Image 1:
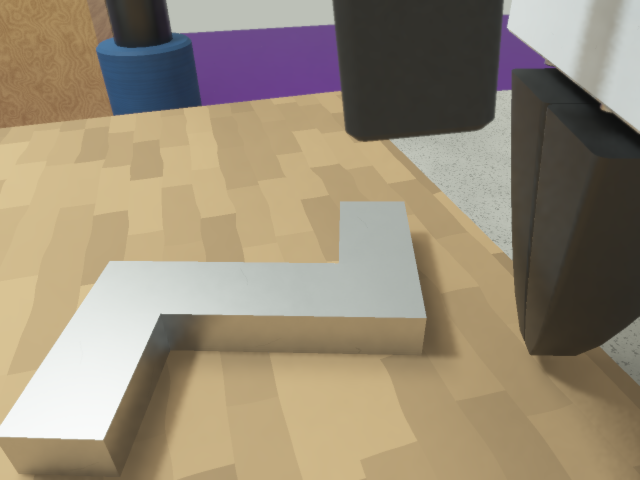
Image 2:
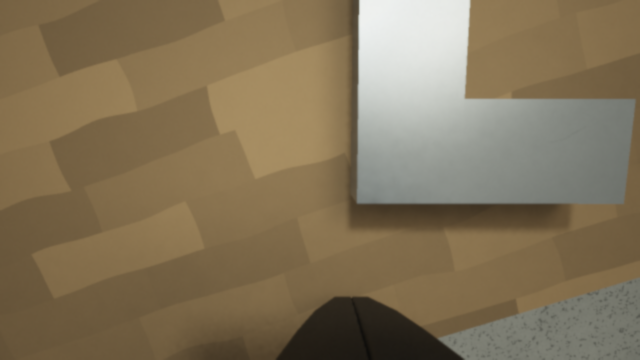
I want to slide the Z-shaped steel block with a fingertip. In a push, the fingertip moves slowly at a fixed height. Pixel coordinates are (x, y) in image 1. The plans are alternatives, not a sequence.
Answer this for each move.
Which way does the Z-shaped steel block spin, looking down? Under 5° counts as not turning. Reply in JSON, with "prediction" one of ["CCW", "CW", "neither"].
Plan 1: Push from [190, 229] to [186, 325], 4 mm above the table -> {"prediction": "CCW"}
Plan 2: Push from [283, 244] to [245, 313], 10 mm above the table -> {"prediction": "neither"}
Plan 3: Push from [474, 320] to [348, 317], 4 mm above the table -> {"prediction": "neither"}
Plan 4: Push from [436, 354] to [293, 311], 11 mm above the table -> {"prediction": "CCW"}
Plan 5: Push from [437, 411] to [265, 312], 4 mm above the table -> {"prediction": "CCW"}
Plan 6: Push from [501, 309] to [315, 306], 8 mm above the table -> {"prediction": "neither"}
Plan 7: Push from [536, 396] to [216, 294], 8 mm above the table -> {"prediction": "CCW"}
